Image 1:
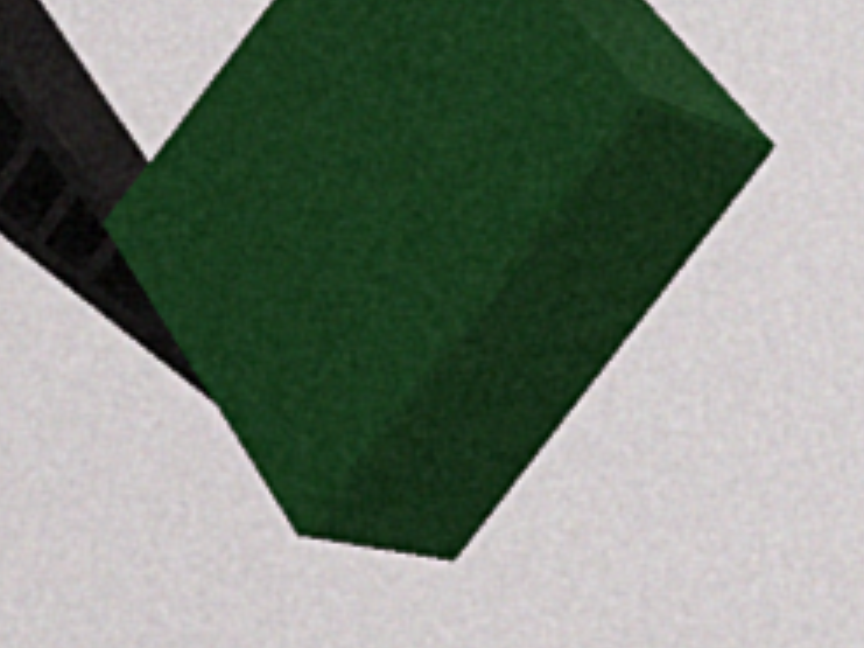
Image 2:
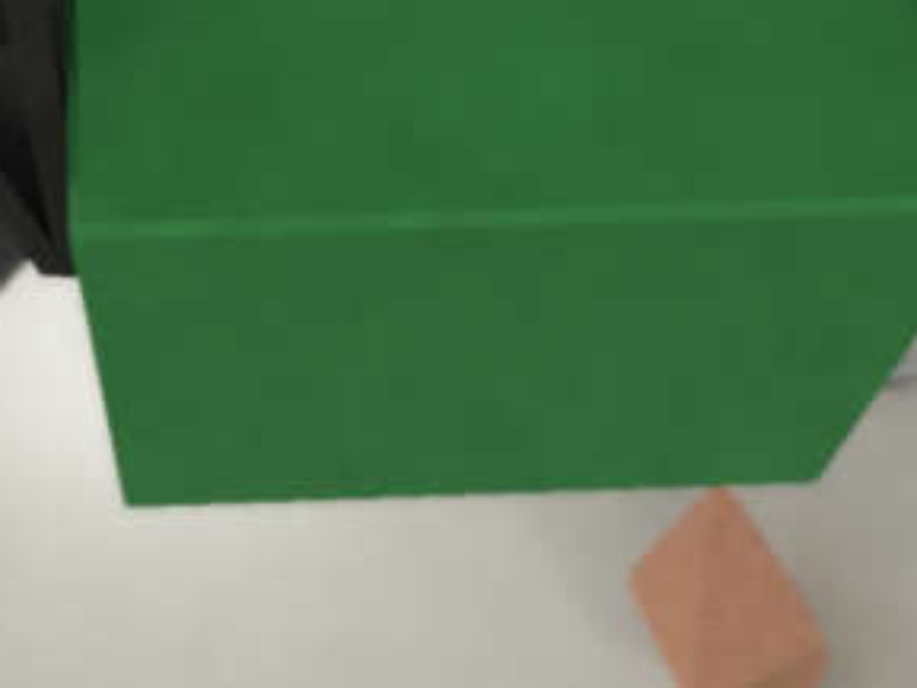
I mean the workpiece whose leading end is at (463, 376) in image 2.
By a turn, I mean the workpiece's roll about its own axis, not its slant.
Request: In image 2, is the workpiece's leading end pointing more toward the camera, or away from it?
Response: Away
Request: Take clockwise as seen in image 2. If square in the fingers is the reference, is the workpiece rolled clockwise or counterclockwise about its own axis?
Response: Counterclockwise
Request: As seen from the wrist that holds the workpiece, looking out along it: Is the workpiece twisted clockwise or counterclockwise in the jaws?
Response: Counterclockwise
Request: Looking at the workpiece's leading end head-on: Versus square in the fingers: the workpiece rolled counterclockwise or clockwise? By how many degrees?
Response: Clockwise, 3 degrees
